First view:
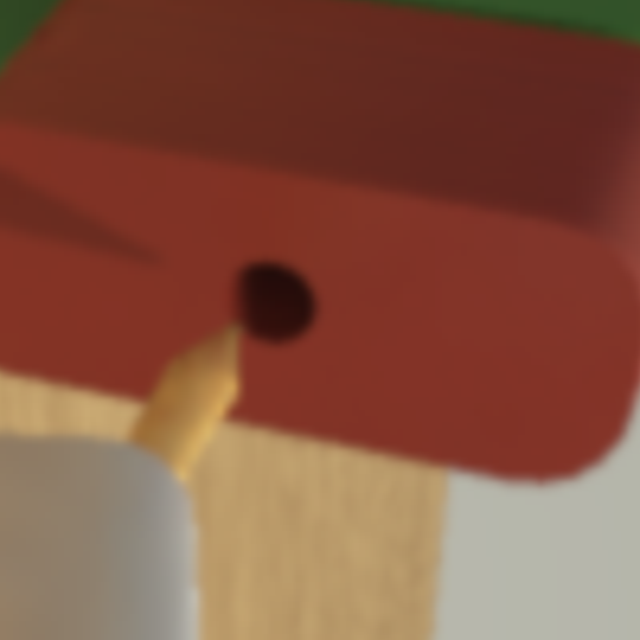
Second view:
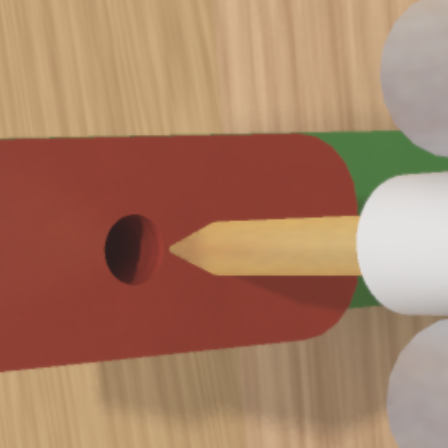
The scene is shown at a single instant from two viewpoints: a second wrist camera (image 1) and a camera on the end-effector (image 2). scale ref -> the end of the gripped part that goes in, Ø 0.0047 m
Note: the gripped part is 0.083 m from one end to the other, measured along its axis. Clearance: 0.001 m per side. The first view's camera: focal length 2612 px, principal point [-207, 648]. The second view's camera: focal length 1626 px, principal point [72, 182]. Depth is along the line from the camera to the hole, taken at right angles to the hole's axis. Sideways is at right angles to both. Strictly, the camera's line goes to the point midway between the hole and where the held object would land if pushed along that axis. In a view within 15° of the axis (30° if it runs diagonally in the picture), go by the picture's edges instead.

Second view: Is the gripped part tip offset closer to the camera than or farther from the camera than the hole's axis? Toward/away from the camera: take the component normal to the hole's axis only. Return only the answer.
Farther
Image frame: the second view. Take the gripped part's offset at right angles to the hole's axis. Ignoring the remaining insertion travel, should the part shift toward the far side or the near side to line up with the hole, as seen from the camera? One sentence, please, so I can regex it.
It should shift toward the near side.
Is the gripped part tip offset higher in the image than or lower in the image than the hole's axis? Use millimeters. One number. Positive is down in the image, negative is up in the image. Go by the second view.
-0.2
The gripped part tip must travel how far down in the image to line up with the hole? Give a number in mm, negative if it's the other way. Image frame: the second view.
0.2
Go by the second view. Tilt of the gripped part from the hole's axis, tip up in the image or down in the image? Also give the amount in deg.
2° down
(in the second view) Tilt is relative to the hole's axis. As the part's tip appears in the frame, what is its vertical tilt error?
Tip tilted down
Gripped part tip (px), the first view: [233, 328]
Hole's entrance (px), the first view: [270, 302]
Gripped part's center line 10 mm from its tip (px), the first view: [188, 403]
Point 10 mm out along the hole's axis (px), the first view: [228, 372]
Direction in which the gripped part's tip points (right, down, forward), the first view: [0.42, -0.59, 0.69]
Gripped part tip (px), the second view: [172, 249]
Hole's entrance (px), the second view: [134, 249]
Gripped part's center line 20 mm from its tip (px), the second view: [314, 246]
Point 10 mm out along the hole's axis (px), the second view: [197, 252]
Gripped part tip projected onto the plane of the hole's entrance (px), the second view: [146, 248]
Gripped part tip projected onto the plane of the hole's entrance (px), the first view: [251, 299]
